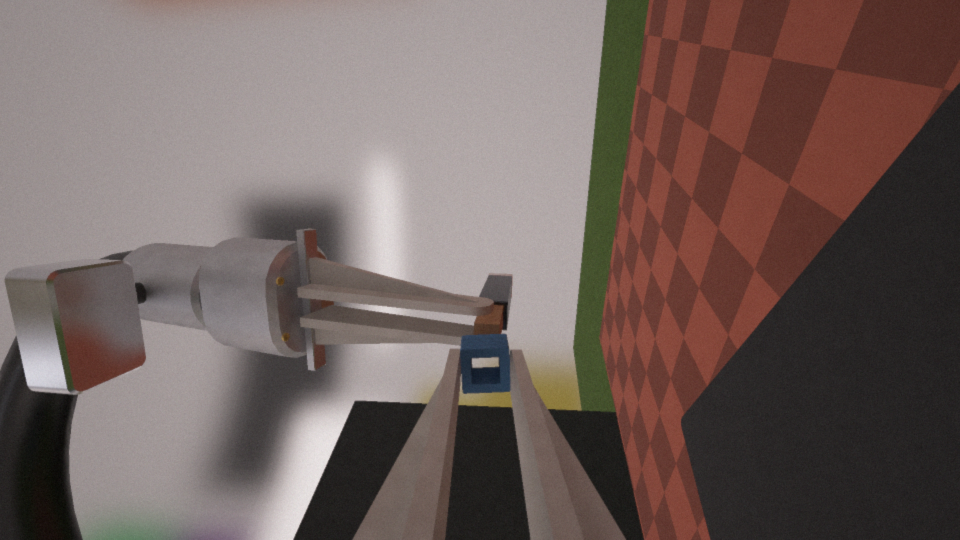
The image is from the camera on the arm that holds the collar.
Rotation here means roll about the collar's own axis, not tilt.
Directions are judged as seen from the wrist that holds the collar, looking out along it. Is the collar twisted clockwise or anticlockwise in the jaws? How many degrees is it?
3.5° anticlockwise

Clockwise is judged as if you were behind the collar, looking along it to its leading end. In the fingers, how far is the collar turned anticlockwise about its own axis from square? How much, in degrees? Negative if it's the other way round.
3.5
